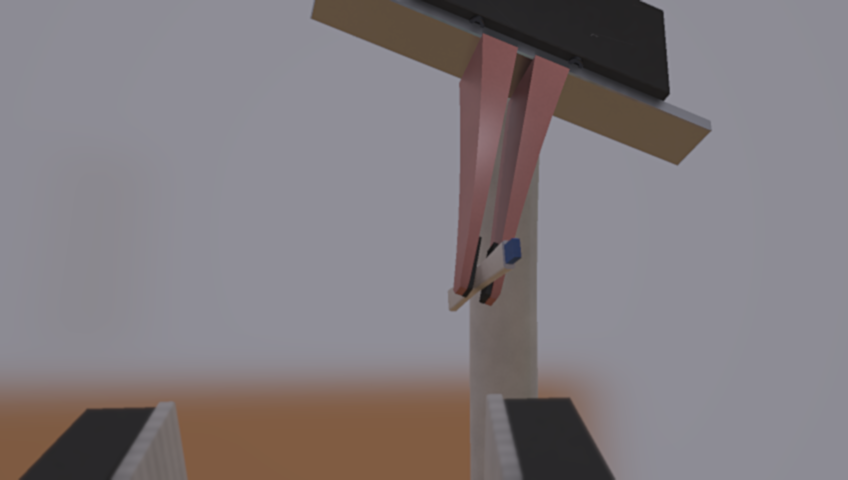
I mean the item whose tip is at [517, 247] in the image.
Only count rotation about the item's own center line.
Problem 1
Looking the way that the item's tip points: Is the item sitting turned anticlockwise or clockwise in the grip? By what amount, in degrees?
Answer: Clockwise, 18.4°

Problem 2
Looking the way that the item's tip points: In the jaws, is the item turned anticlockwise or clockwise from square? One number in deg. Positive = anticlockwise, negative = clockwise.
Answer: -18.4

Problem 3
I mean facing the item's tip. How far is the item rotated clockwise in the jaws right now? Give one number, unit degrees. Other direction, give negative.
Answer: -18.4

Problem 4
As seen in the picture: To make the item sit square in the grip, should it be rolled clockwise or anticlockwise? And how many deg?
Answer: Clockwise, 18.4°
